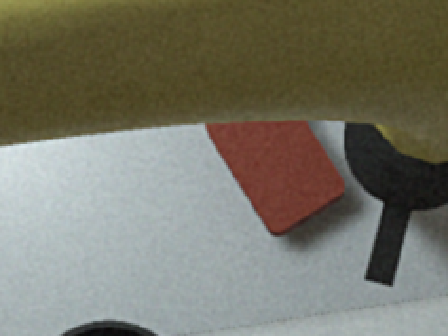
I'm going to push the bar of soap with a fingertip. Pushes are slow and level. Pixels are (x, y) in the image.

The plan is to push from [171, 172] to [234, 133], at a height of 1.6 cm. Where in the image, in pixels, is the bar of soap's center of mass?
[275, 158]

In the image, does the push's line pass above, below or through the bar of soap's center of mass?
Above it

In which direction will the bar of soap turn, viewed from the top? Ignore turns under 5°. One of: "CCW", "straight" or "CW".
CW
